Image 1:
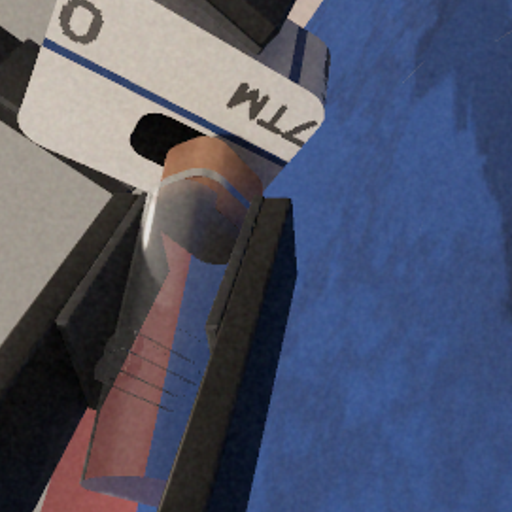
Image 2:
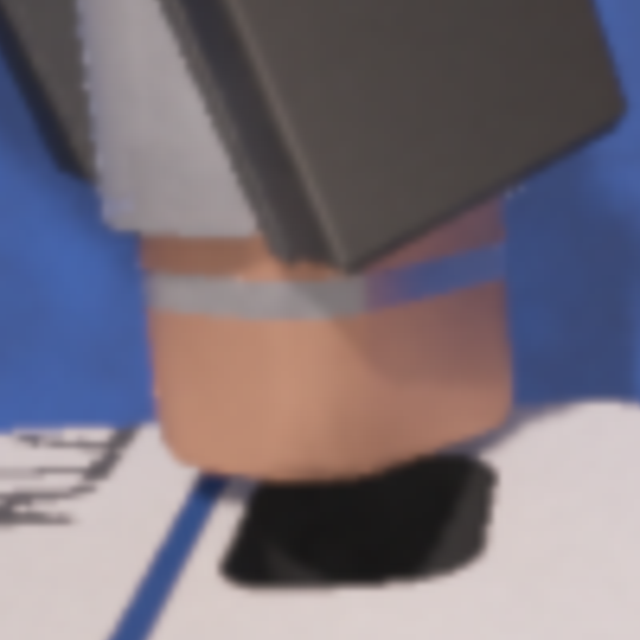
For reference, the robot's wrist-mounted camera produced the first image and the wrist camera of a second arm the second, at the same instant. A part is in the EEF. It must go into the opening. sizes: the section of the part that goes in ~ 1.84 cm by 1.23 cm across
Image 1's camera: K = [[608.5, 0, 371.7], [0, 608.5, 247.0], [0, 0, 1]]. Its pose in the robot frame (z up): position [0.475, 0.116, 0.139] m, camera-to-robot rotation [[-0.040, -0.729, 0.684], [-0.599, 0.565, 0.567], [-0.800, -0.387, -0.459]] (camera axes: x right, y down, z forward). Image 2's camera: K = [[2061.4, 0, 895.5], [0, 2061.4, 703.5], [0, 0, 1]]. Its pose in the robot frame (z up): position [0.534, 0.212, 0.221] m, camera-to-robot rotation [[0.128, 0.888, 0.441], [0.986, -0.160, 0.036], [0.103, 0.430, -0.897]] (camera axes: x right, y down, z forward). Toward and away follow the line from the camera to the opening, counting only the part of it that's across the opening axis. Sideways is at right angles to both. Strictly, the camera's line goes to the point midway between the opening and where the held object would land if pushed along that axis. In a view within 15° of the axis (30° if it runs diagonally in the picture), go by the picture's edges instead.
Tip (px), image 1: (217, 170)
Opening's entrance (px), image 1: (183, 151)
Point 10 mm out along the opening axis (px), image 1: (171, 190)
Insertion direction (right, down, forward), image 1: [0.03, -0.78, 0.62]
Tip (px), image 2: (346, 435)
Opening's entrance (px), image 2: (365, 517)
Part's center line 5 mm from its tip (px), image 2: (337, 339)
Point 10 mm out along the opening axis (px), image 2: (337, 320)
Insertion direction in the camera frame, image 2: [0.02, 0.90, 0.44]
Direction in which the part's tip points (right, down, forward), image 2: [-0.01, 0.94, 0.35]
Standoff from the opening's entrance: 2.2 mm
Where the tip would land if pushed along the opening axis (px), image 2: (351, 475)
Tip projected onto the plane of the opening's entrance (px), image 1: (219, 162)

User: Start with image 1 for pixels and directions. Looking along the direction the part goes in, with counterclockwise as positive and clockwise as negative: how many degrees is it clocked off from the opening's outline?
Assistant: -29.4°

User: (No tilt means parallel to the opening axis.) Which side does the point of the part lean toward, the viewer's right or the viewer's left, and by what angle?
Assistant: The viewer's left, 4.5°

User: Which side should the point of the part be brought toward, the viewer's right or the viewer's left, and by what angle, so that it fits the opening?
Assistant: The viewer's right, 4.5°

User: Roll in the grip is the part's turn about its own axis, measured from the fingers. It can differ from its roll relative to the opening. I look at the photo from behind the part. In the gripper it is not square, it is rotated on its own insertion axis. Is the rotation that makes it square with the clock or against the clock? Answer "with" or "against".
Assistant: with

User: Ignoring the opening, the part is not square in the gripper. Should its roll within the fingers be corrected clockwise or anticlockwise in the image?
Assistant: Clockwise

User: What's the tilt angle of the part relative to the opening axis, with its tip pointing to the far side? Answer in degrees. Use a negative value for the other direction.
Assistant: -3.3

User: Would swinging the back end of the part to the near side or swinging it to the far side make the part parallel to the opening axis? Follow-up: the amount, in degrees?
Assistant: Near side, 3.3°
